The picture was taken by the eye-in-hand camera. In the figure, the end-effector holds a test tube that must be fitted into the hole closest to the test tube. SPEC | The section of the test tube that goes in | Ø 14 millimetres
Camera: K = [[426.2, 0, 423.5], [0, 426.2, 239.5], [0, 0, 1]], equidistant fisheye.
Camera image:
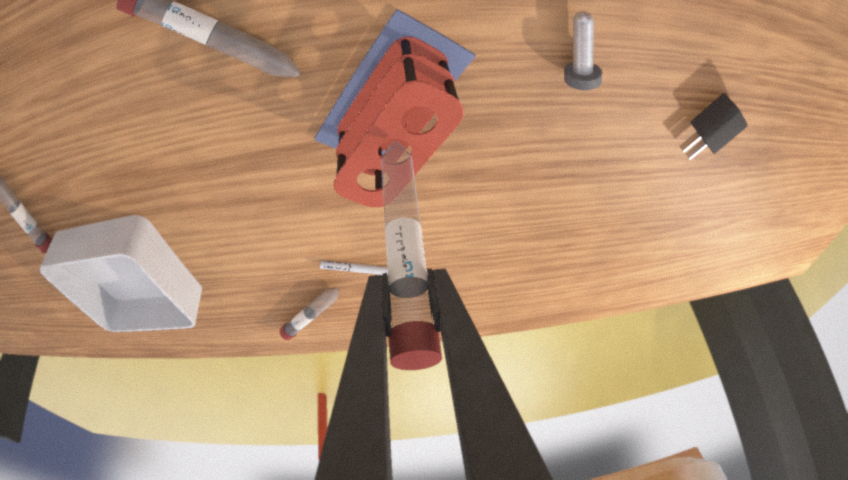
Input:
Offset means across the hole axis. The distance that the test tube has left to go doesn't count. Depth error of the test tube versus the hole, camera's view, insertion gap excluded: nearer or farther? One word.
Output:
nearer
